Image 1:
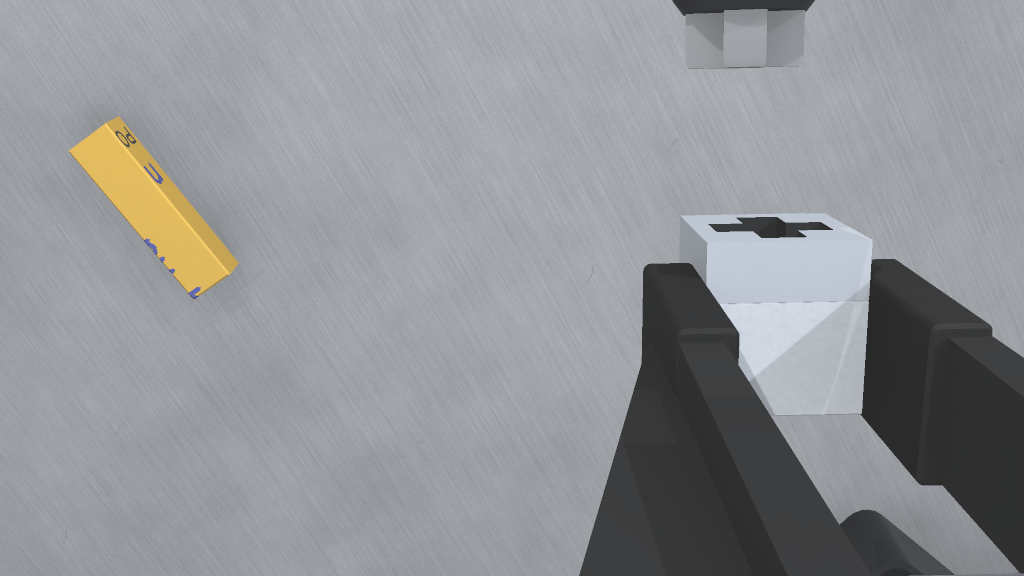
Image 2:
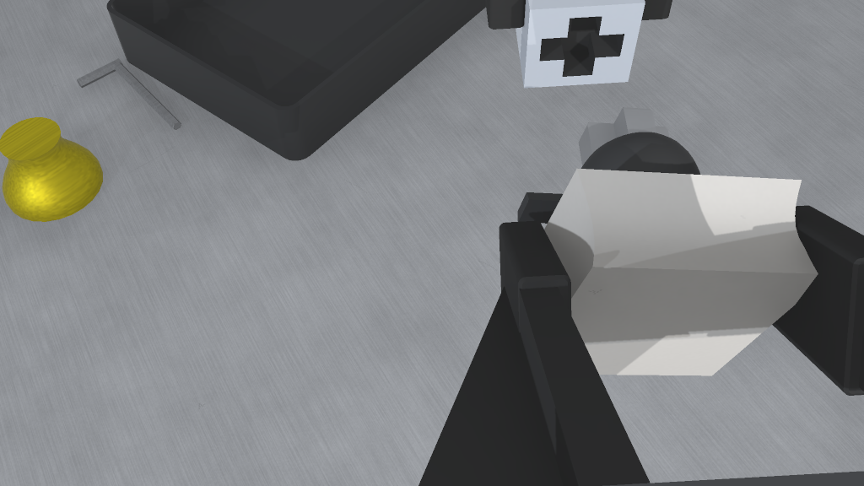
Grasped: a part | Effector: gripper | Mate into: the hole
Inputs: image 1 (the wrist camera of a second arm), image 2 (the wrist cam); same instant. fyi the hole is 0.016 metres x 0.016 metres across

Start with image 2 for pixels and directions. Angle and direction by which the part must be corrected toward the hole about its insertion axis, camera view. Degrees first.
11.4° counterclockwise
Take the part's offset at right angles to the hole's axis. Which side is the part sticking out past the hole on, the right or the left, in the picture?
right
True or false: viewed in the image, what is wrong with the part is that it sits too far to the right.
True
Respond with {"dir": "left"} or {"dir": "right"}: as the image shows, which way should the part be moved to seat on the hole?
{"dir": "left"}
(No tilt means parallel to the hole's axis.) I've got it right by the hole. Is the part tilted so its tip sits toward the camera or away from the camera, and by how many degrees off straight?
Tip toward the camera, 2.7°
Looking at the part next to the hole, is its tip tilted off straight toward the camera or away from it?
Its tip is tilted off toward the camera.
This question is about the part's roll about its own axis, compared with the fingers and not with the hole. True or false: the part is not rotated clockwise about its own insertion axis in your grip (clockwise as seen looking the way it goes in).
False
